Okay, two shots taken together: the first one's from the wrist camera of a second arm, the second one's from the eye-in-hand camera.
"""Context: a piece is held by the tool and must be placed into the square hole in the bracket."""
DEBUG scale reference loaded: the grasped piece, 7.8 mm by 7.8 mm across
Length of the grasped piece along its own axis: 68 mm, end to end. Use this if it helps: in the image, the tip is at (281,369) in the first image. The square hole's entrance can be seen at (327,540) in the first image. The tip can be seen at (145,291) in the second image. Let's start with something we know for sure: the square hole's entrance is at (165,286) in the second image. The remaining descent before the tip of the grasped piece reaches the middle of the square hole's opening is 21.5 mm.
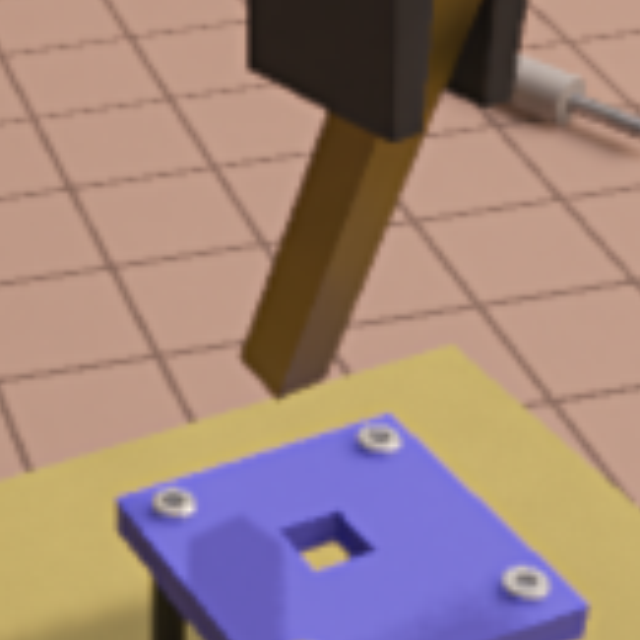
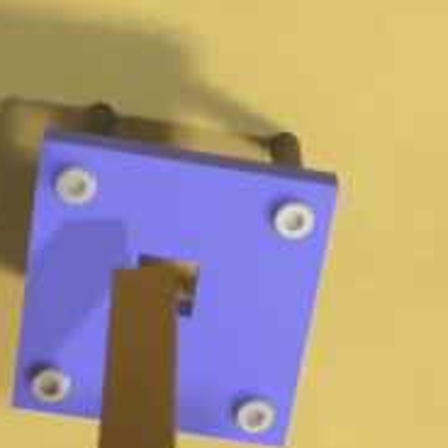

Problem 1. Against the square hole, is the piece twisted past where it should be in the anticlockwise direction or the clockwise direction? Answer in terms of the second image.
anticlockwise

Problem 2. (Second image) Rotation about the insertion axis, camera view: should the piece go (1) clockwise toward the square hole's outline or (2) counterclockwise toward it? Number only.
1

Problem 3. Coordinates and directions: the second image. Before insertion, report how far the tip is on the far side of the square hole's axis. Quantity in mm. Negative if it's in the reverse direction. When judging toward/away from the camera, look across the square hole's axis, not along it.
-9.3

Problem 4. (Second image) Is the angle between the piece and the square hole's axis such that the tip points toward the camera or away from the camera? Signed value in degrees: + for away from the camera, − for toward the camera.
-15

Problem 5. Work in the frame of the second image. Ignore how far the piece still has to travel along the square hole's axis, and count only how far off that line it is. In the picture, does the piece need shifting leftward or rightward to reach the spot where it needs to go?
It needs shifting rightward.
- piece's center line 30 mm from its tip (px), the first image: (349,191)
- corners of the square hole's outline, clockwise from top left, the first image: (277,529), (338,510), (377,551), (315,571)
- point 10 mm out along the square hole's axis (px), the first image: (332,478)
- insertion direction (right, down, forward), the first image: [0.06, 0.80, 0.59]
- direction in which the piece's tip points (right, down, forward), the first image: [-0.10, 0.66, 0.74]
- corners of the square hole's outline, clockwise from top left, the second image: (138,253), (200,262), (190,318), (130,308)
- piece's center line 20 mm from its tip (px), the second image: (139,411)
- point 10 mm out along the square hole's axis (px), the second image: (160,318)
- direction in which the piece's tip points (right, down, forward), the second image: [-0.02, -0.58, 0.81]
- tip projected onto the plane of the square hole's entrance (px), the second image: (157,224)
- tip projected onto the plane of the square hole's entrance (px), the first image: (271,503)
